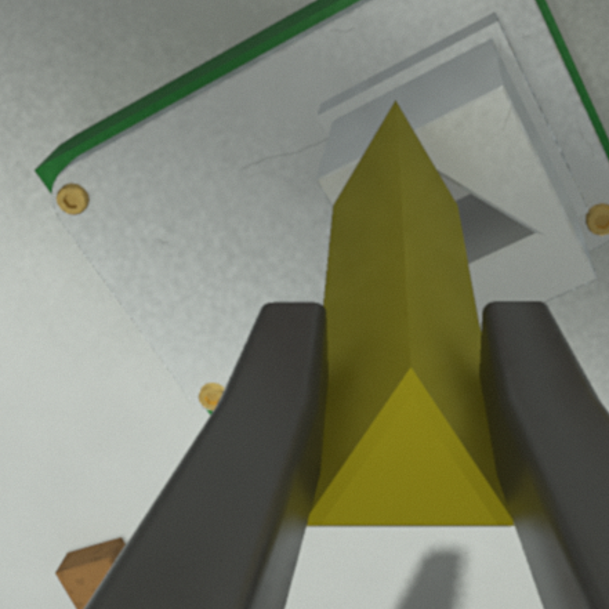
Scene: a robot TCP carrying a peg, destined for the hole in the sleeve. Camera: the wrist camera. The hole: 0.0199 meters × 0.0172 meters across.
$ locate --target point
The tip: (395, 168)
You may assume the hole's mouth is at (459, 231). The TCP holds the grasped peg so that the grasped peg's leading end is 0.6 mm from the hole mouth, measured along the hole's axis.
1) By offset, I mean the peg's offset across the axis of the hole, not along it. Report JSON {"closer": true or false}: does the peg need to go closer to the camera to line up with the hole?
{"closer": false}

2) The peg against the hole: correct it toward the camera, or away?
away

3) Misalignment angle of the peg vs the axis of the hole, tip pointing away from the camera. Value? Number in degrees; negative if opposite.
-1

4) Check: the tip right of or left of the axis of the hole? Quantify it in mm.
left, 9.5 mm

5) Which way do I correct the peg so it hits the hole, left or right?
right

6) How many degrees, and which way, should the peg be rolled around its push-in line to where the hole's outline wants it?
28° counterclockwise.

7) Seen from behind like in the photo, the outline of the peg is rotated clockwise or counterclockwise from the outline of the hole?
clockwise

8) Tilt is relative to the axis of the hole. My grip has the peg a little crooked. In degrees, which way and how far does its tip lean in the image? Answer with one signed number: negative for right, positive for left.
3°

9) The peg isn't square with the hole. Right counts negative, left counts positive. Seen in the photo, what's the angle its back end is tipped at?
-3°

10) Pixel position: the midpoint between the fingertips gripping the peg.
(404, 343)

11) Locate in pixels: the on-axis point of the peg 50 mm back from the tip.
(403, 342)

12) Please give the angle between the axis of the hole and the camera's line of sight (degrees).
23°

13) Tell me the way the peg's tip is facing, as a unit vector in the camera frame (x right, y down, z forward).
[0.00, -0.47, 0.88]

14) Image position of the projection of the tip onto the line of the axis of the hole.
(459, 232)

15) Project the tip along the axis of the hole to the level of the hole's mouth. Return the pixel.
(395, 167)
